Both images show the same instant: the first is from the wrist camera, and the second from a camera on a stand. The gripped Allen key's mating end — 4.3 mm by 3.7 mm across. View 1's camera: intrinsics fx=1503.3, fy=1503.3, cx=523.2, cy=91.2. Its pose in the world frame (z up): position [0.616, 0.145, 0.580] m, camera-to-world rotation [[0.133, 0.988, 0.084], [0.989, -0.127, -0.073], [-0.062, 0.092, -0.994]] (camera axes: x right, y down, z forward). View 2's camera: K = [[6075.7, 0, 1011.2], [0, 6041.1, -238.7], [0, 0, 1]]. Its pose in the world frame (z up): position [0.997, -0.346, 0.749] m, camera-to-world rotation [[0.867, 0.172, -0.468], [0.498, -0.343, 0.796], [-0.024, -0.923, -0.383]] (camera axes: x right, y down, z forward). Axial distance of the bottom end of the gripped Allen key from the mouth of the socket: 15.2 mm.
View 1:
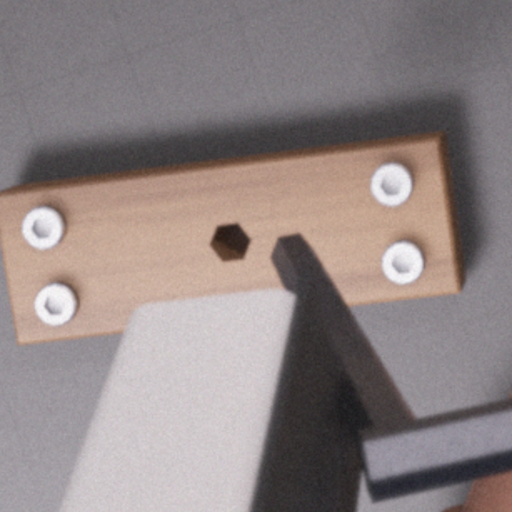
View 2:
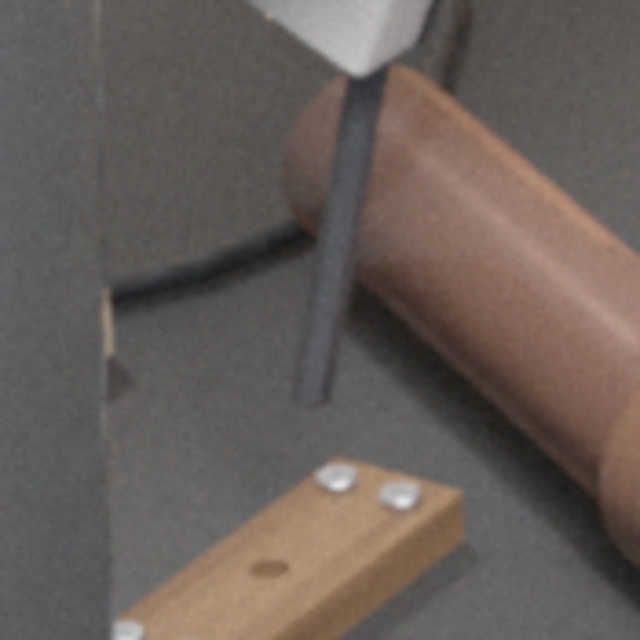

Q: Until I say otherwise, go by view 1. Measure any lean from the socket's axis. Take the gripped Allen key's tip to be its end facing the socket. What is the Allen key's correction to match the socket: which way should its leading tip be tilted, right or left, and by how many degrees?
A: Right, 19 degrees
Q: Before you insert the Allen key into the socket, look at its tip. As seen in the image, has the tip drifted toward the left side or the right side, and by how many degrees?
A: The left side, 19 degrees
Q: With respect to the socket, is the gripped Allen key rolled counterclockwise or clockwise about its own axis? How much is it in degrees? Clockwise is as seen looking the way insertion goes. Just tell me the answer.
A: 0°
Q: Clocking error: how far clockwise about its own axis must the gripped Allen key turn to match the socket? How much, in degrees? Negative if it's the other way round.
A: 0
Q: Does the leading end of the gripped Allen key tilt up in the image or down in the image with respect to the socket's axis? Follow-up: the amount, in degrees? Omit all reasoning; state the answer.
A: Up, 1°
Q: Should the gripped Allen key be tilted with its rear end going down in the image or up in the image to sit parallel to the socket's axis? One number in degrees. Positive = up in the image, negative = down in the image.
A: 1
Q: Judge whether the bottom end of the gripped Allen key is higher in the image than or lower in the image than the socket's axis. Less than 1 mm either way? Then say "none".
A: Higher
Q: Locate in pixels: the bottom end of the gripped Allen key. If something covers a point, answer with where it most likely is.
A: (291, 252)
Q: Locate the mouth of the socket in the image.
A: (230, 242)
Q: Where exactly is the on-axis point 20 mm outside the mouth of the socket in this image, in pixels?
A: (175, 283)
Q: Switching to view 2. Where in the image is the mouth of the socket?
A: (269, 569)
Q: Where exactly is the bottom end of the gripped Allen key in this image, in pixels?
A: (309, 402)
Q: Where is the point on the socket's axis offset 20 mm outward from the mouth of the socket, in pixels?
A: (255, 404)
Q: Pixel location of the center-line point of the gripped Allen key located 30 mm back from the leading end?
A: (357, 133)
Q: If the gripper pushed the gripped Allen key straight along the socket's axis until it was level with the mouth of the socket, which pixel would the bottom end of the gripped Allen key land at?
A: (319, 525)
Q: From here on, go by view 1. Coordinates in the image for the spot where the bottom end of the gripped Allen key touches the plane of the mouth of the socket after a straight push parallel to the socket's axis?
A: (322, 224)
